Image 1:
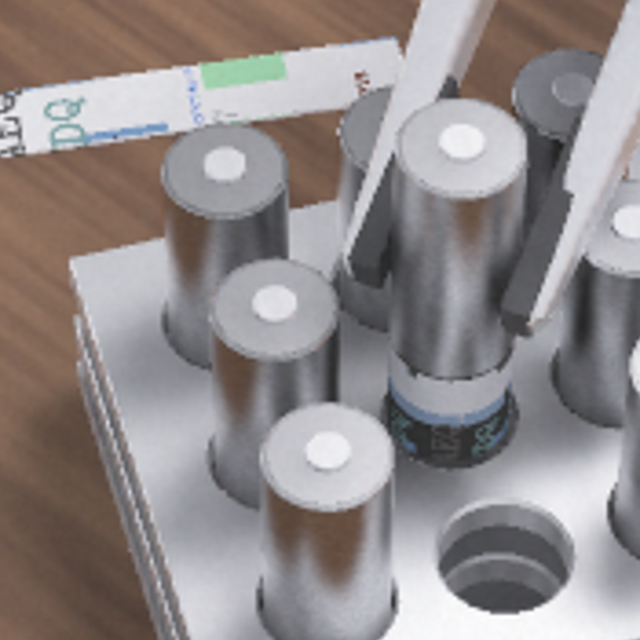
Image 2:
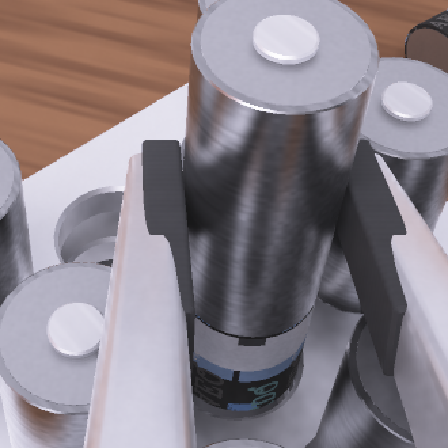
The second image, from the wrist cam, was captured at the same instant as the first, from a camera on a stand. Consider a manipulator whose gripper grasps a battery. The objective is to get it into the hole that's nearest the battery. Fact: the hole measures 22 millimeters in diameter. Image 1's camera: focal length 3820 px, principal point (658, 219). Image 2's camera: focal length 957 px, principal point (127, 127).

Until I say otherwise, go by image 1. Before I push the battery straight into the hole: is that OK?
Yes. It's lined up and straight, so push it straight in.
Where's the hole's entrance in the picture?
(449, 414)
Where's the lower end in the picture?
(447, 412)
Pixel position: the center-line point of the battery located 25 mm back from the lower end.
(452, 322)
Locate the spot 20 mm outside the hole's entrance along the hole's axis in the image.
(452, 342)
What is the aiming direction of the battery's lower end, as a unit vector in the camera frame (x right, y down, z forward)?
[-0.07, 0.64, 0.77]
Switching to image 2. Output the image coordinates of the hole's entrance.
(232, 353)
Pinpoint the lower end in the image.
(234, 352)
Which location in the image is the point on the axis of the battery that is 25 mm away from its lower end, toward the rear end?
(248, 268)
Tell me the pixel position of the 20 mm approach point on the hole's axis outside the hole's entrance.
(243, 288)
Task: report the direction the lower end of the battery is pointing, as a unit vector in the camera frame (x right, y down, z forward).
[0.00, 0.67, 0.74]
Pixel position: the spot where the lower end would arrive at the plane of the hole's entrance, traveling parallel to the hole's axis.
(234, 353)
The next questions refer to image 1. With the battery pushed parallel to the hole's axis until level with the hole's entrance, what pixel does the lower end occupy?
(447, 413)
